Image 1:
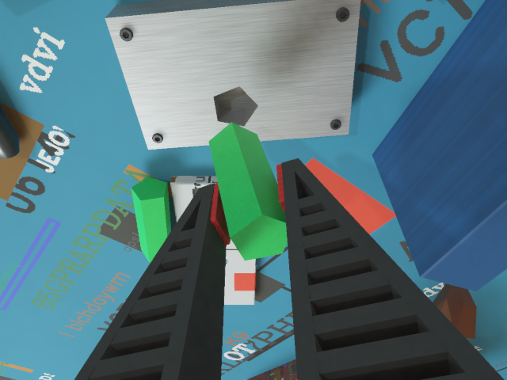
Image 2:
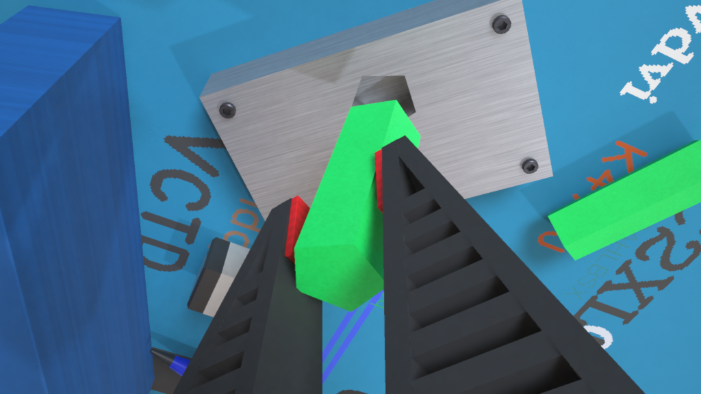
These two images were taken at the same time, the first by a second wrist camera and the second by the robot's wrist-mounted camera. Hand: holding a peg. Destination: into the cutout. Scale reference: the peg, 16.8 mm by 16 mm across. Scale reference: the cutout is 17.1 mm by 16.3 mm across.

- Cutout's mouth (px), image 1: [234, 107]
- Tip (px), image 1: [233, 144]
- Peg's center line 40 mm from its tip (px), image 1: [258, 224]
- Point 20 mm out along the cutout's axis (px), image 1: [232, 137]
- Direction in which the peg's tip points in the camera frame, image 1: [-0.21, -0.63, 0.75]
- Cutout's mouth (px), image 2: [382, 102]
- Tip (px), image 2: [381, 130]
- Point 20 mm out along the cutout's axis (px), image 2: [385, 141]
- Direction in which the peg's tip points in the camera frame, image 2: [0.21, -0.63, 0.75]
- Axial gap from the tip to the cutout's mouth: 20 mm
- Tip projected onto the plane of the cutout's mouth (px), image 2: [379, 92]
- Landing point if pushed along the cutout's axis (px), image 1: [235, 114]
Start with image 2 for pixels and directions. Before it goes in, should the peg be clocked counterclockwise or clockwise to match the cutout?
clockwise
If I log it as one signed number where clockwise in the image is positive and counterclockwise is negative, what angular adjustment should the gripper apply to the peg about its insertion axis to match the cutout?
15.3°
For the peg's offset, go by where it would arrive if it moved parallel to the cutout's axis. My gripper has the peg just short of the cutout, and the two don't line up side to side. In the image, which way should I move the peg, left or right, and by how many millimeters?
Right, 1 mm
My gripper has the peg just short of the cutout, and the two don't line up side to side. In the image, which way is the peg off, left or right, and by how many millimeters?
Left, 1 mm
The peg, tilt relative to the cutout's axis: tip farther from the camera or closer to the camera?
Closer
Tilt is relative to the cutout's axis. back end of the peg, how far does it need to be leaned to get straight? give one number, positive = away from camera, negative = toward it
-3.7°
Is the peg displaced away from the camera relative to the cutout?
No
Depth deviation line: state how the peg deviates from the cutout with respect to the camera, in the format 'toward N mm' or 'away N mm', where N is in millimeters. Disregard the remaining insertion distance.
toward 3 mm
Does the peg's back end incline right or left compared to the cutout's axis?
Left
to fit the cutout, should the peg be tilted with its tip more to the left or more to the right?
left
